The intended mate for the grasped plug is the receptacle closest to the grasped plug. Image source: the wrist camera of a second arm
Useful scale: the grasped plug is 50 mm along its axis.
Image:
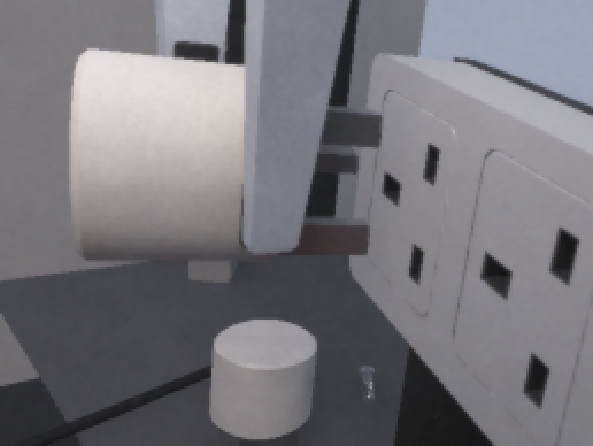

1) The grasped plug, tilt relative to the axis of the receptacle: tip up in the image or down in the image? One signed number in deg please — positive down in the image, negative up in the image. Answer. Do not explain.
2

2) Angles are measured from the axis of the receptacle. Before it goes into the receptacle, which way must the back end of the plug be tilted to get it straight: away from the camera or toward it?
The back end must be tilted 8° toward the camera.

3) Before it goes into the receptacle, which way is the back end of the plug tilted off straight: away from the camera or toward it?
The back end is tilted 8° away from the camera.

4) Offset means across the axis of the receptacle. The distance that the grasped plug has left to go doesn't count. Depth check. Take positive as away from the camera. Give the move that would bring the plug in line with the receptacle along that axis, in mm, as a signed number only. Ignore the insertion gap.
+2
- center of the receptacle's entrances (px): (404, 199)
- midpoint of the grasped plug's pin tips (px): (362, 170)
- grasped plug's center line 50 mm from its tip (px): (81, 154)
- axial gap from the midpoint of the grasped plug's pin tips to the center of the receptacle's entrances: 10 mm
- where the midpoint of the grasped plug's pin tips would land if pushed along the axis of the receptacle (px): (409, 171)
